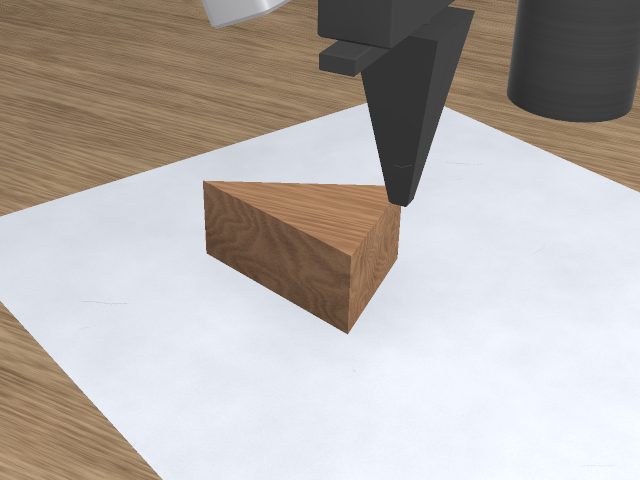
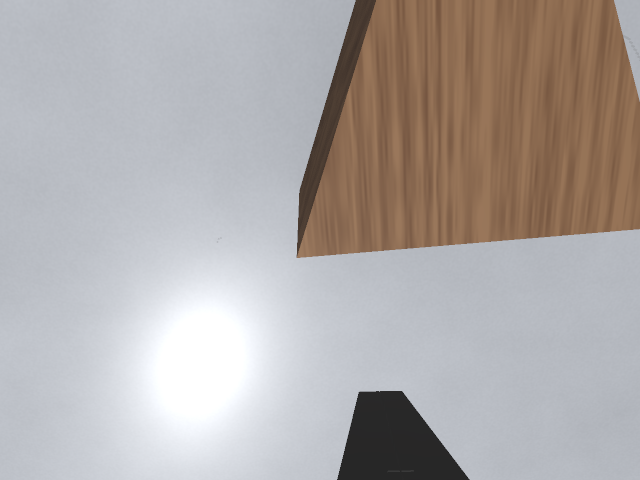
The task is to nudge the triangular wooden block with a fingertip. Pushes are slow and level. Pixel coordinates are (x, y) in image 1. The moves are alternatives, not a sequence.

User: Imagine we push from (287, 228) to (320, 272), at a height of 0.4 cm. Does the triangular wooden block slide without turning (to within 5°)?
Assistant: Yes

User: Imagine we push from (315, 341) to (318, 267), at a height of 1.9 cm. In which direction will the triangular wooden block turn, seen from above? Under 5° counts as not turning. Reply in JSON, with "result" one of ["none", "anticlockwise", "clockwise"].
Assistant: {"result": "anticlockwise"}

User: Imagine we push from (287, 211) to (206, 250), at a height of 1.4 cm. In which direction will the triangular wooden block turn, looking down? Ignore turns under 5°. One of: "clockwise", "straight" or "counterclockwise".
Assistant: counterclockwise
